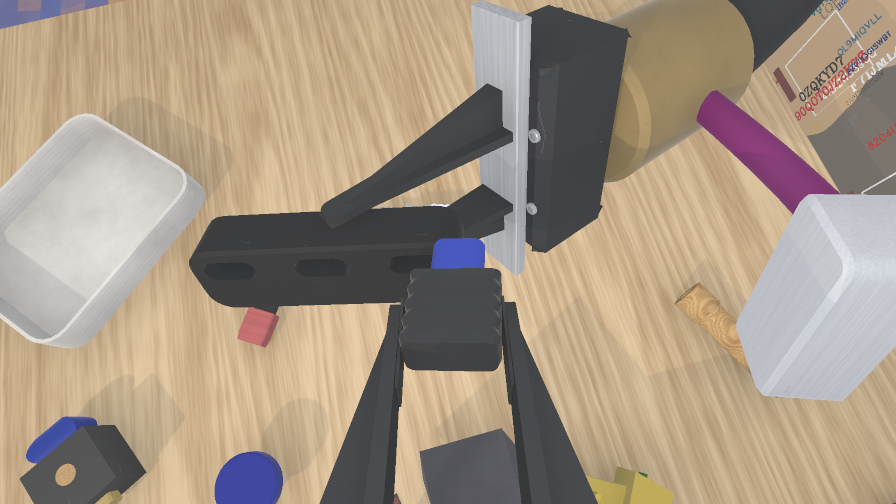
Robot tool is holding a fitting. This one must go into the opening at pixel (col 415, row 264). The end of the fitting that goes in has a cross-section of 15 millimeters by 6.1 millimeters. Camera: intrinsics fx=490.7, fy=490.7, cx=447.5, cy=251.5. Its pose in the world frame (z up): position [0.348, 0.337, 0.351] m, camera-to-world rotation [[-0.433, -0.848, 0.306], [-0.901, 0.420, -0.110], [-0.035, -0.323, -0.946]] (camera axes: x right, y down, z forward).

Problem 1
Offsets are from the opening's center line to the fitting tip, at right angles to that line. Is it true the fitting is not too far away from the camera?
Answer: Yes
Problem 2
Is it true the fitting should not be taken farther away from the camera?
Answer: No
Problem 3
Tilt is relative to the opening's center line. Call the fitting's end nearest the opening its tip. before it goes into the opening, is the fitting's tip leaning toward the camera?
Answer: no
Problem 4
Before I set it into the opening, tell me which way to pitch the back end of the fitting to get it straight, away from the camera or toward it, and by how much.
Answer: Away from the camera by 2°
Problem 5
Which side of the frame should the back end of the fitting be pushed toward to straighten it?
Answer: Right
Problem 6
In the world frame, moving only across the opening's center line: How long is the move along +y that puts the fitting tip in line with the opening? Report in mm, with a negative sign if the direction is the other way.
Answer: 14
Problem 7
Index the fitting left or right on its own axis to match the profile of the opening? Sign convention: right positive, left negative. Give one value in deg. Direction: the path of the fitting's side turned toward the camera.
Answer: 0
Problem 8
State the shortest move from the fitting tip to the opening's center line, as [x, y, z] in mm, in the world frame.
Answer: [2.6, 13.9, -8.3]
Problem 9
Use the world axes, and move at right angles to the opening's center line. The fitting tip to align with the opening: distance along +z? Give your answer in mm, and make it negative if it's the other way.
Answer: -8
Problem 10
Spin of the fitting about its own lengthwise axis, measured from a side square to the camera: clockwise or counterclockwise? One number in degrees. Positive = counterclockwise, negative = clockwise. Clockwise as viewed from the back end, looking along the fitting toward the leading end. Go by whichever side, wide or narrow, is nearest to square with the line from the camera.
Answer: 8
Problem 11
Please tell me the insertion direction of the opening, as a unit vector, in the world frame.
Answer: [0.81, -0.41, -0.43]
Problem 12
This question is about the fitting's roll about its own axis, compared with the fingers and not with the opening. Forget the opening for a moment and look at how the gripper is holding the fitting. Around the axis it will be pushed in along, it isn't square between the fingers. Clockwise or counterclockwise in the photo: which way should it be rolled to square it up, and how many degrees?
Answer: clockwise, 4 degrees
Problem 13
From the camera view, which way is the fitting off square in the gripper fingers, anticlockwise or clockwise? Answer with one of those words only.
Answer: anticlockwise
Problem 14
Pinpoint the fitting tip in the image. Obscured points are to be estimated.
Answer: (459,245)
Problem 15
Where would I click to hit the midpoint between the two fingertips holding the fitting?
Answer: (452,307)
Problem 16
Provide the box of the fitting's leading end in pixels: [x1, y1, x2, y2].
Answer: [435, 238, 483, 252]
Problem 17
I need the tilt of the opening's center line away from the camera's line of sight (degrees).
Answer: 48 degrees
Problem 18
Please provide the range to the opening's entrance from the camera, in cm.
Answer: 15.2 cm
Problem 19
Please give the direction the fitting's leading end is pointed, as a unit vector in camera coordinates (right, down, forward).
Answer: [0.08, -0.69, 0.72]
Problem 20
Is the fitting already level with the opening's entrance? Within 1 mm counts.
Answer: Yes
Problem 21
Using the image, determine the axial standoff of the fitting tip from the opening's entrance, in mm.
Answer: 1 mm
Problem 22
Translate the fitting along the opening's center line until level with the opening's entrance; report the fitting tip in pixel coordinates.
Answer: (459,243)
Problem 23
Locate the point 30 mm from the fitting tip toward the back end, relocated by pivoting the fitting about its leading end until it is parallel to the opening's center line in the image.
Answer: (457,330)
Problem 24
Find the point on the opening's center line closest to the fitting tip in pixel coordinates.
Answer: (415,266)
